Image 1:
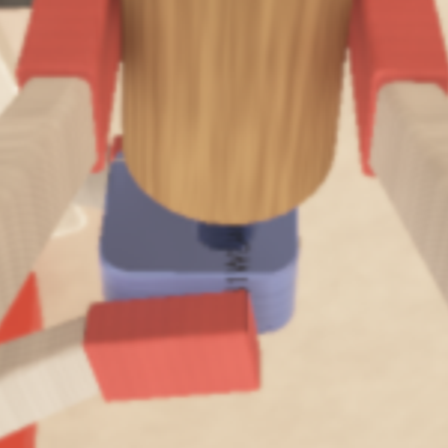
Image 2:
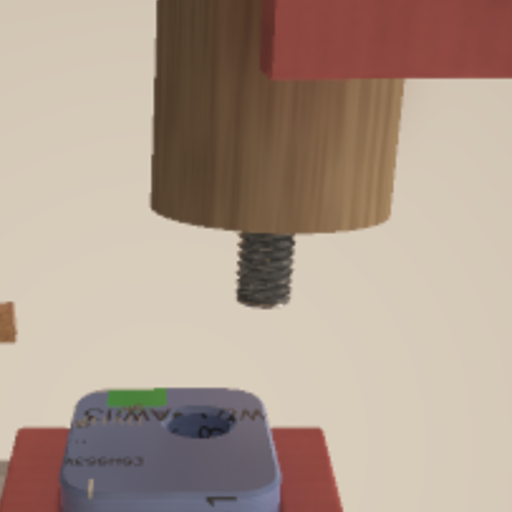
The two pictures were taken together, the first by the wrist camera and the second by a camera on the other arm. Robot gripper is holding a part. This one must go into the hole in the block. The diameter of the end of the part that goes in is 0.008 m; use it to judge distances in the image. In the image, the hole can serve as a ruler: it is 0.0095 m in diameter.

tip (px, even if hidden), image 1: (226, 192)
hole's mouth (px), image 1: (225, 225)
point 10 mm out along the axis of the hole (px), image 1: (225, 185)
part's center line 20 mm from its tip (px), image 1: (231, 101)
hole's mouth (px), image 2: (198, 421)
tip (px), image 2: (262, 301)
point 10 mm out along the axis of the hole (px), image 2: (199, 357)
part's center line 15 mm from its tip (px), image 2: (270, 189)
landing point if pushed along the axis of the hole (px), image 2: (256, 420)
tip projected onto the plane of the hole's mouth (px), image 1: (225, 266)

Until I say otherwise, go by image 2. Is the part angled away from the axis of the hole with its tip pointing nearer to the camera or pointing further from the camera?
nearer

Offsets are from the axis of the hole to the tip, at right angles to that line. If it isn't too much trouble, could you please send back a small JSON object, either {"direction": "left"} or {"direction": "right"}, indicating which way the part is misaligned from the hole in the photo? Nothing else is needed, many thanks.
{"direction": "right"}

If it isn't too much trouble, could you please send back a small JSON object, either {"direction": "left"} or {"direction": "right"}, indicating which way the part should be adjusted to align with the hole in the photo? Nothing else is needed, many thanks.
{"direction": "left"}

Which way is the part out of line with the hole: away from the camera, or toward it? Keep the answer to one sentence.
It is out of line away from the camera.

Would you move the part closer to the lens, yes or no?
Yes

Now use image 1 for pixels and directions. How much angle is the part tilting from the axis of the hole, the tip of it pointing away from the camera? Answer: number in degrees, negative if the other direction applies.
1
